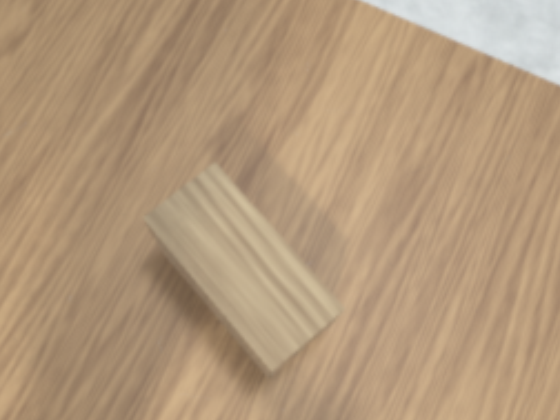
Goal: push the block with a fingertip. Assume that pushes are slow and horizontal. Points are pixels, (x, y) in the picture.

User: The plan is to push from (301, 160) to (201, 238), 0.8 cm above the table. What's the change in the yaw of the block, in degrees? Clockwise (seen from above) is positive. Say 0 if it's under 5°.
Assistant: -42
